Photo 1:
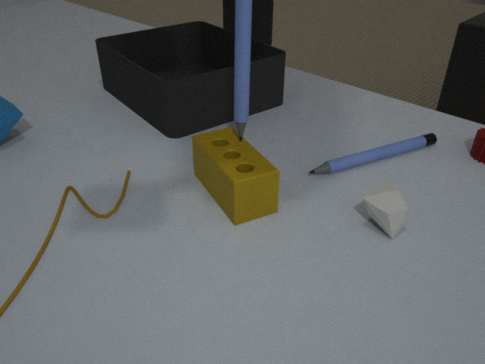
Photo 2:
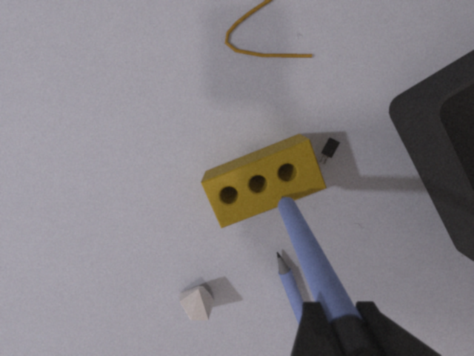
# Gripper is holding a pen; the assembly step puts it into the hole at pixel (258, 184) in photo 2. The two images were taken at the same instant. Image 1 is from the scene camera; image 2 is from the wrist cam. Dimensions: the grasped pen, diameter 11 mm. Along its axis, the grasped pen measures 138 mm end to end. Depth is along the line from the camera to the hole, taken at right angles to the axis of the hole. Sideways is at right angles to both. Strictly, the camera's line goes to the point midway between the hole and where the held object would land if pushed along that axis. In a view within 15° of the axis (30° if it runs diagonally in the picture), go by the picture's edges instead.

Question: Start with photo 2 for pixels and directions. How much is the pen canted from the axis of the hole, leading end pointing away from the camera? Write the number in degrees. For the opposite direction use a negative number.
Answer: -1
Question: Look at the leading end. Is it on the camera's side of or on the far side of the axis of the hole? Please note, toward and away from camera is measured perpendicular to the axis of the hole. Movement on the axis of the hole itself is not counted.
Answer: Far side
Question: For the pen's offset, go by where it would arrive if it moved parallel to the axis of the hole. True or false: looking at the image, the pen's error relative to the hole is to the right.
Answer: True
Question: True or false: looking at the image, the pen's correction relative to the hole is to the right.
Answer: False
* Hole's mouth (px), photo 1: (231, 154)
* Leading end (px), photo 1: (240, 140)
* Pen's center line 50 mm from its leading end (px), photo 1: (242, 78)
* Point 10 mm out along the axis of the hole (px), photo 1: (231, 142)
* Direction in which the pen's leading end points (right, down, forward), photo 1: [-0.02, 0.84, 0.54]
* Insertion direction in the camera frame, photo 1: [0.00, 0.84, 0.55]
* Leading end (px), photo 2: (282, 196)
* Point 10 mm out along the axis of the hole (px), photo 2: (259, 188)
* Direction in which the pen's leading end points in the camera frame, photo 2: [-0.01, -0.25, 0.97]
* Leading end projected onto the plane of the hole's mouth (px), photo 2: (282, 195)
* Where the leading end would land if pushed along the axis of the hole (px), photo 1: (240, 143)
